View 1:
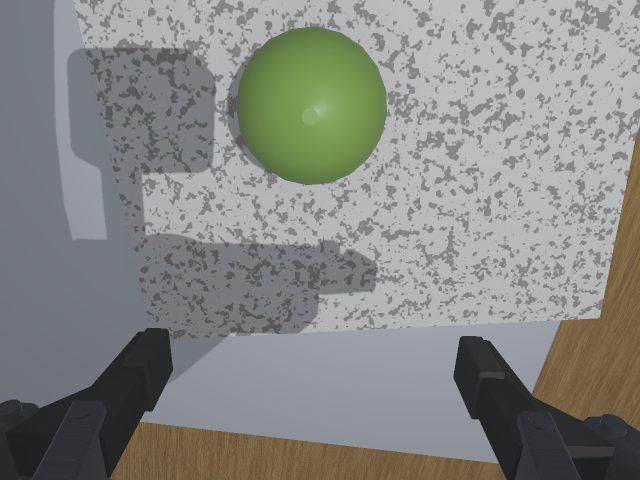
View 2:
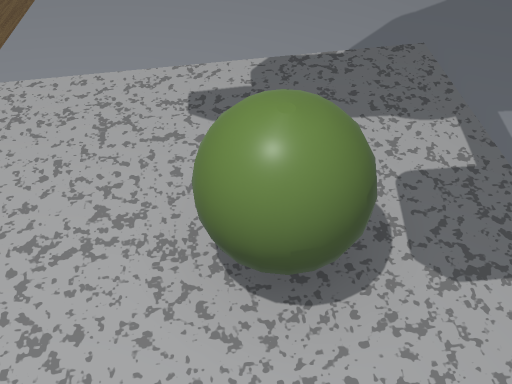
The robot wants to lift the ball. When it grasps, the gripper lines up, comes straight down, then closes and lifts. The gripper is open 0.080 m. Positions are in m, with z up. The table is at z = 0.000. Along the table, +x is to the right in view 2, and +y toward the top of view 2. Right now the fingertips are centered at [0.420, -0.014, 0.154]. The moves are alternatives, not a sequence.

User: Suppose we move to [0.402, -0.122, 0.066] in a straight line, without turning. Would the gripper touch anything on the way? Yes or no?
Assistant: No

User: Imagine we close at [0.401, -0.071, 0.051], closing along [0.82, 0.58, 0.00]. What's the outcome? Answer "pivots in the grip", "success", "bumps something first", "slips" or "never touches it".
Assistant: bumps something first

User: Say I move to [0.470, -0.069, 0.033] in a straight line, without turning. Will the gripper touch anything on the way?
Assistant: Yes

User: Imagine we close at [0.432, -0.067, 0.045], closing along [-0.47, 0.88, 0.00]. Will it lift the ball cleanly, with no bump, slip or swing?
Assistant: Yes.
